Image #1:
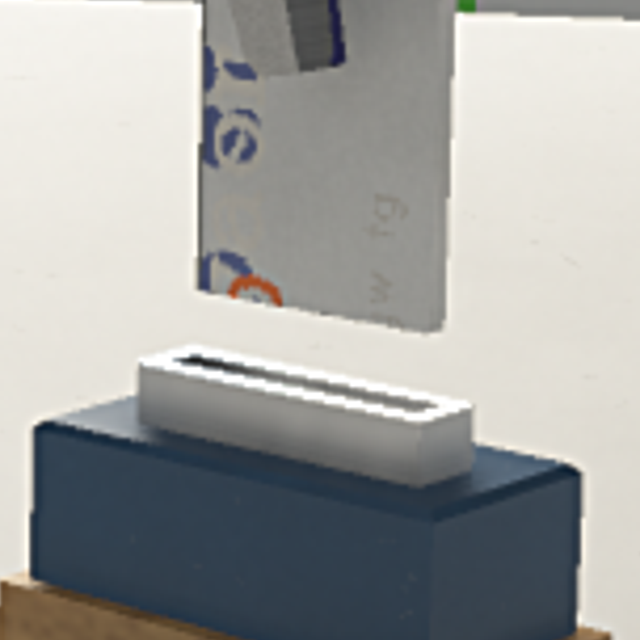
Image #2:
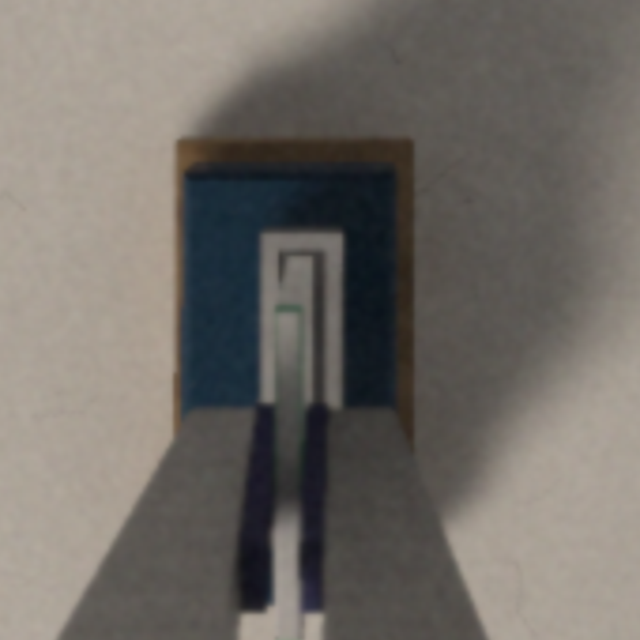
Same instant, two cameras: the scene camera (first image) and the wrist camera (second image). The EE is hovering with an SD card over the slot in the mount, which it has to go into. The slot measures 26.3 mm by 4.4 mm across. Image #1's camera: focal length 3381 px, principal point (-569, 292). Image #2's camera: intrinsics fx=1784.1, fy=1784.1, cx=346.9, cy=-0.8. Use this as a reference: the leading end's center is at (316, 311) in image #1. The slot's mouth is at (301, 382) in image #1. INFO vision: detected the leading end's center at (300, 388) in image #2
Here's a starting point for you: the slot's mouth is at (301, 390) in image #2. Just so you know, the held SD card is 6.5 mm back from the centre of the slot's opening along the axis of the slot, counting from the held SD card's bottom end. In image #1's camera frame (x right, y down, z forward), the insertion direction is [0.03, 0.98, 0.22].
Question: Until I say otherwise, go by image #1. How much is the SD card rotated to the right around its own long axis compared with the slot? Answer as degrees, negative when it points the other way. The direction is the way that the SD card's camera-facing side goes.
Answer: 0.0

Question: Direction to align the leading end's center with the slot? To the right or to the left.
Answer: Left

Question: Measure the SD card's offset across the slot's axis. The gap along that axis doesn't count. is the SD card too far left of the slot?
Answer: no

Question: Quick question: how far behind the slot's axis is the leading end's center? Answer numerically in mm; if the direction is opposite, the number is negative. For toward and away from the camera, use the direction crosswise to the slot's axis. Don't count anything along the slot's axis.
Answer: -0.9

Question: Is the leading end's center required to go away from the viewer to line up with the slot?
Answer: Yes

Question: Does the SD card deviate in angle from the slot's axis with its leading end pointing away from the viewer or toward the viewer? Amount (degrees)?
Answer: 0.0°

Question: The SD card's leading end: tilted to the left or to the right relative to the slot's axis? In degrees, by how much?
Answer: 0.0°
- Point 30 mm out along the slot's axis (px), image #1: (310, 36)
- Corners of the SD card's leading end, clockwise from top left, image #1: (196, 291), (211, 288), (444, 331), (429, 335)
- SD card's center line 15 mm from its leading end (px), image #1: (321, 137)
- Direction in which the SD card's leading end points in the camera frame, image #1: [0.03, 0.98, 0.22]
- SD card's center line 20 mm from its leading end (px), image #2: (293, 438)
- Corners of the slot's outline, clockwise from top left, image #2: (278, 250), (325, 250), (325, 530), (278, 530)
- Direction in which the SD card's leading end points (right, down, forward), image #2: [0.00, 0.02, 1.00]
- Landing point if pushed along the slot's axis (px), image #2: (301, 375)
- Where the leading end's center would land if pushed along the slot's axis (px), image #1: (314, 385)

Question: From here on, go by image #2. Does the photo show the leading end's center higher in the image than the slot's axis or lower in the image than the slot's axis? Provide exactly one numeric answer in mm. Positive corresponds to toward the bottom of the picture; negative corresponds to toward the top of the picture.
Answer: -1.4
